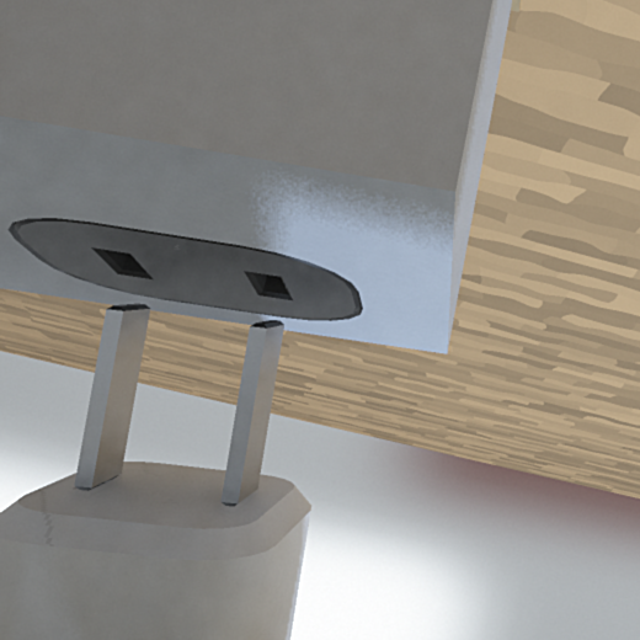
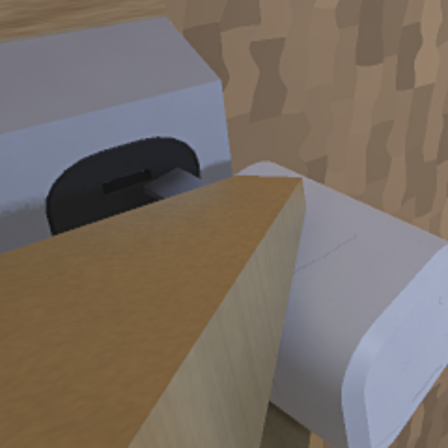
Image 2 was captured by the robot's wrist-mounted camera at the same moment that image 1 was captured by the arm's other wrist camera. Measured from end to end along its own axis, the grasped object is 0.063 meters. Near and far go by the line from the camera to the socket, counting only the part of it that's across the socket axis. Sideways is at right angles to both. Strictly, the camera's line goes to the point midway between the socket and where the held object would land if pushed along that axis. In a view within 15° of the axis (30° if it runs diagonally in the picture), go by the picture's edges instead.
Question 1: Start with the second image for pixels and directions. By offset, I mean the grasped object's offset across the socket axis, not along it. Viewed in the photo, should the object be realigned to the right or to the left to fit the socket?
Left
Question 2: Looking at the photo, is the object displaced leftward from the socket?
No
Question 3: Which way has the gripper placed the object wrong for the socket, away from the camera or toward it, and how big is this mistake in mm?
Away from the camera, 1 mm.
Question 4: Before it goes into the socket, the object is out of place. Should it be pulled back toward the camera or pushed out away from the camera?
Pulled back
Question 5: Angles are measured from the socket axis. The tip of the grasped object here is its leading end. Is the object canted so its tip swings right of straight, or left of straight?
Left
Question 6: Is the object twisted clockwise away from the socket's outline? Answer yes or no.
No
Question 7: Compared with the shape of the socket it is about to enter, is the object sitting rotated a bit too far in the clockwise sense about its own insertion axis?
No
